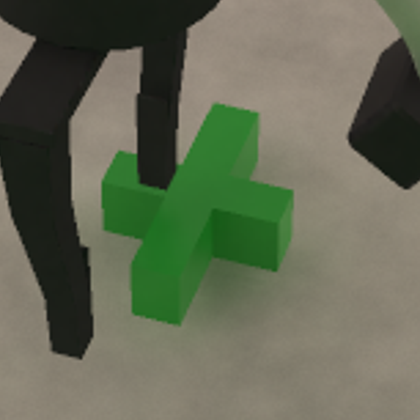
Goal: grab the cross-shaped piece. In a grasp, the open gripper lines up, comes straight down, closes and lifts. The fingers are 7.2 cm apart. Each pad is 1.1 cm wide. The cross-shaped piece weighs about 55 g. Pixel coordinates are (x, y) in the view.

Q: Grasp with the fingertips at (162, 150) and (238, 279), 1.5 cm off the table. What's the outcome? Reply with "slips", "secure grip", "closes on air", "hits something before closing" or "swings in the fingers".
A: secure grip
